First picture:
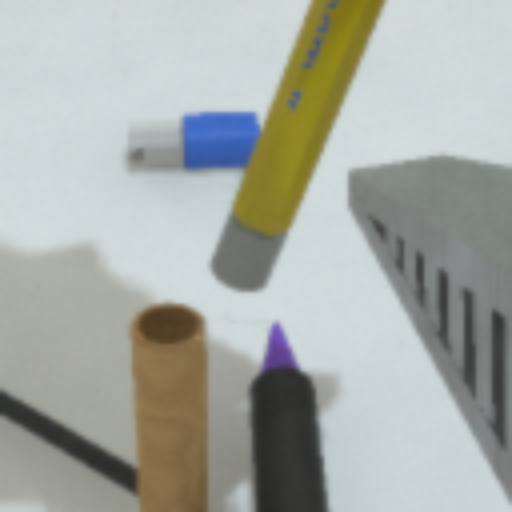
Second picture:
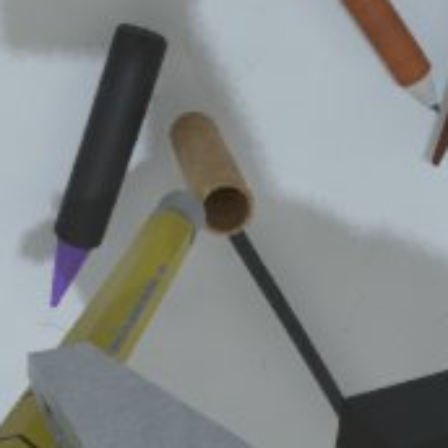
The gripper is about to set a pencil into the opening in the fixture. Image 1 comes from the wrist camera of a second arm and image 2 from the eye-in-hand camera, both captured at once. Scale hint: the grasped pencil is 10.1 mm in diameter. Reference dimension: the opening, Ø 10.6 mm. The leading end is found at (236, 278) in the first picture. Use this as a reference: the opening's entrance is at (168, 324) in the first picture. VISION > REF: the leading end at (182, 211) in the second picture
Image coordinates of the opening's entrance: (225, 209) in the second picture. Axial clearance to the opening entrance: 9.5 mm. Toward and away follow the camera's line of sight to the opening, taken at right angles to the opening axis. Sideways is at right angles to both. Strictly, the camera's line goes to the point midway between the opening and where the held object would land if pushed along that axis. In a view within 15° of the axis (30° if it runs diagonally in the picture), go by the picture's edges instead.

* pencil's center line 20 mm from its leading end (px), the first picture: (278, 174)
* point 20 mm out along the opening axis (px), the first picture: (165, 226)
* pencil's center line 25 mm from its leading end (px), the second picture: (153, 259)
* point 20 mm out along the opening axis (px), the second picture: (241, 247)
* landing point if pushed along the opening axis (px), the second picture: (177, 194)
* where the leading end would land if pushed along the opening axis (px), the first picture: (236, 323)
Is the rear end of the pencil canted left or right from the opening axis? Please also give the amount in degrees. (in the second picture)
left, 18 degrees
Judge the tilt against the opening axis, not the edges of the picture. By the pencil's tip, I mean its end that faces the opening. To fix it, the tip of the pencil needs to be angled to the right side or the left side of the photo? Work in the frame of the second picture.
It needs to be angled to the left side.
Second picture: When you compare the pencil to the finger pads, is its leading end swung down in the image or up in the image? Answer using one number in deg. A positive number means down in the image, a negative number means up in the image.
2
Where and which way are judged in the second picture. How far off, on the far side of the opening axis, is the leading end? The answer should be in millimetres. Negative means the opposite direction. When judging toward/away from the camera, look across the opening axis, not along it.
-7.2
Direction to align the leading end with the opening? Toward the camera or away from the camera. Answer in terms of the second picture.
away
